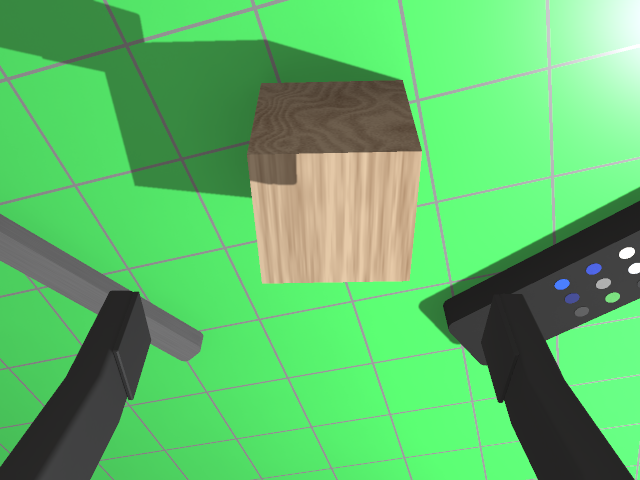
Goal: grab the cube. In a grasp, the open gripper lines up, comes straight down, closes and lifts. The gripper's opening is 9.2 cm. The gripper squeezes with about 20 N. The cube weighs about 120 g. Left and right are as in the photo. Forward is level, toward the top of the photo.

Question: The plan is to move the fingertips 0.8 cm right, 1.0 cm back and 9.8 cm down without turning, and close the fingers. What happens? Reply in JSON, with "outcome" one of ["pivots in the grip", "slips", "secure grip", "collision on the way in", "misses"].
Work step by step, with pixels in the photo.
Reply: Open fingertips: (226, 161) and (449, 163)
Their height above the table: 1.8 cm
Way in: clear.
The fingers overlap it by 4.0 cm from their tips.
Width at the pads: 5.7 cm
Once gripped, the pads press on it head-on.
Weight: about 120 g
Center of mass: (333, 179), 0.2 cm horizontally from the middle of where it's gripped
The pads can hold that.
Answer: {"outcome": "secure grip"}
